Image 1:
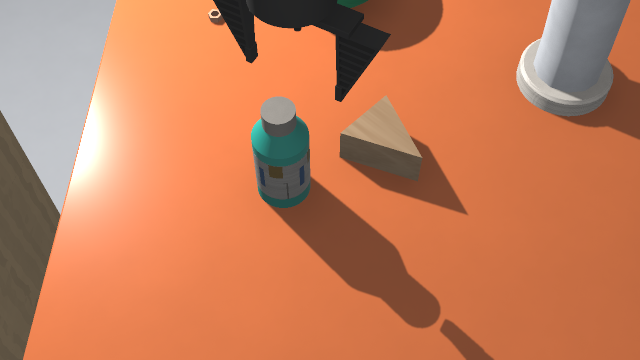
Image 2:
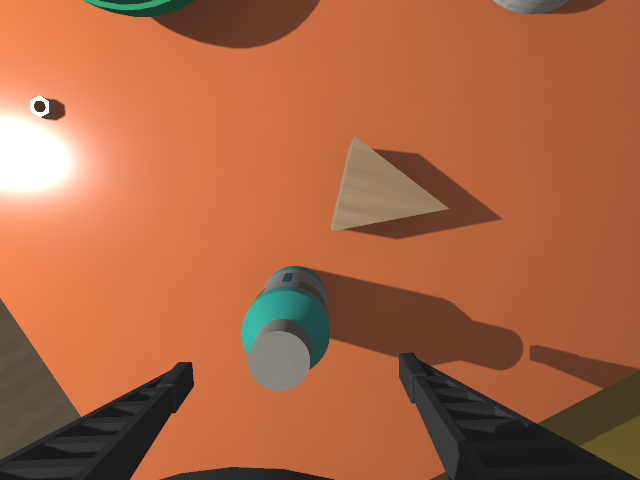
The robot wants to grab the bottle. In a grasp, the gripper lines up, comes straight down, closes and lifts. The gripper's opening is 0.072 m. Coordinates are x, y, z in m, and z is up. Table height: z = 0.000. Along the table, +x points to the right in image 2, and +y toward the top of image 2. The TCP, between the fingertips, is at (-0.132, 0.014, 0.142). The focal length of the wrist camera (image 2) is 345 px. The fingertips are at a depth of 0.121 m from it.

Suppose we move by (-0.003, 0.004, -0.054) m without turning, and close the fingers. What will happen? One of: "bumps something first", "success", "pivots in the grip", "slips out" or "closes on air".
slips out

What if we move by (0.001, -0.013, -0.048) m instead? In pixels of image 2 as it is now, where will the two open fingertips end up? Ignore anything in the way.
(230, 352) and (376, 346)

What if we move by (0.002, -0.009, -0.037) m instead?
(226, 354) and (383, 347)

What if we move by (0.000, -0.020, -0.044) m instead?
(227, 369) and (376, 363)
